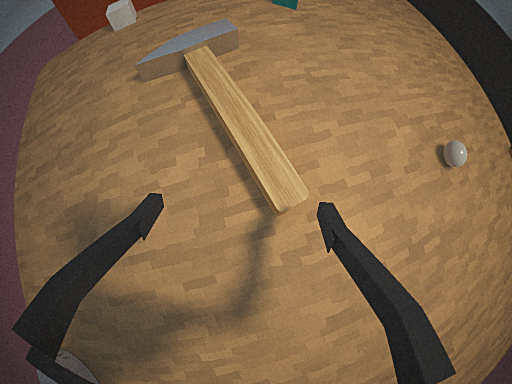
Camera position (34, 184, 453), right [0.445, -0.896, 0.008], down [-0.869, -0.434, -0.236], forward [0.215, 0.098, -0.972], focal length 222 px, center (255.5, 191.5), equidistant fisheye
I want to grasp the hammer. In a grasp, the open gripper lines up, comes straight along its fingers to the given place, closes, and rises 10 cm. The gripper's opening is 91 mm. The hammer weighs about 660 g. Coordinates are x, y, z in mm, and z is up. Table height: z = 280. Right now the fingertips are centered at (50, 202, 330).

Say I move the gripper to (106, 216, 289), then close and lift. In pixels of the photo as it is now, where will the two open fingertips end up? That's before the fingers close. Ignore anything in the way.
(203, 143) and (313, 149)

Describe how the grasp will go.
It swings in the fingers, since they grip too far from its center of mass.

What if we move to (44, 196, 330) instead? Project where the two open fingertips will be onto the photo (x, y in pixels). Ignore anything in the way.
(166, 212) and (322, 221)

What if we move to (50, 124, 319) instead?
(280, 261) and (405, 257)

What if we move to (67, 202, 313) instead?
(185, 182) and (320, 189)

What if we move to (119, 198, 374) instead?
(214, 63) and (385, 83)

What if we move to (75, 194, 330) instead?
(194, 169) and (344, 178)
